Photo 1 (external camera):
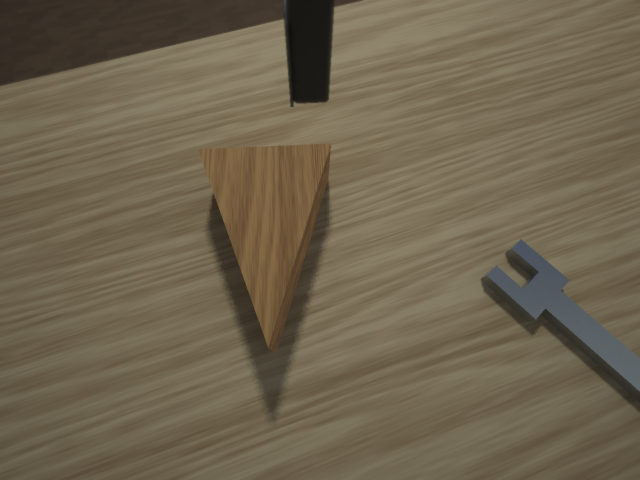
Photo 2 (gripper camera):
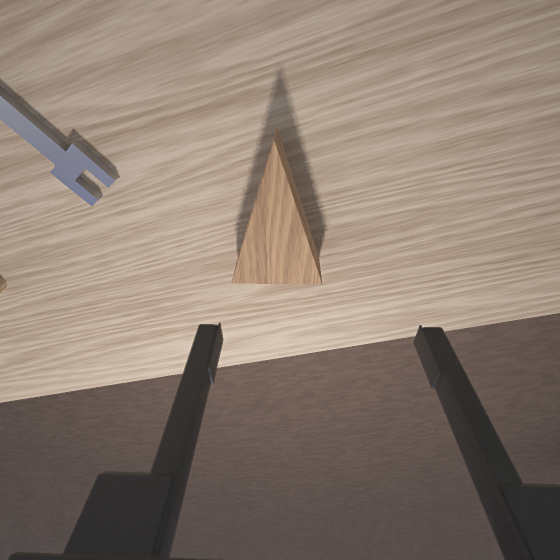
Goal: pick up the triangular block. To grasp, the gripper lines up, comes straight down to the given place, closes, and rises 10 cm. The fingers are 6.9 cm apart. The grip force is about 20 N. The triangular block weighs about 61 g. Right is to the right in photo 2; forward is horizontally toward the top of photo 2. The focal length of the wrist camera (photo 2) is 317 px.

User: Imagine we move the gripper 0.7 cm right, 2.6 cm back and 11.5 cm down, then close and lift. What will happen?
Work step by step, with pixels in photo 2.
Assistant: Open fingertips: (265, 237) and (364, 237)
Their height above the table: 1.5 cm
Way in: a finger hits the triangular block at (262, 256).
Answer: A finger hits the triangular block on the way in.

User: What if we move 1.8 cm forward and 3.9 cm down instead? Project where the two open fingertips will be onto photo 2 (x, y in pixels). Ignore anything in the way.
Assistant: (233, 234) and (398, 235)

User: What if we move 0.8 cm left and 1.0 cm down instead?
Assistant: (205, 311) and (385, 313)

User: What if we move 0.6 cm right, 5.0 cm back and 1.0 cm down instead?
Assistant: (249, 389) and (395, 392)

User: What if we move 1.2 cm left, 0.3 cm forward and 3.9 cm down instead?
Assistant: (209, 263) and (363, 264)
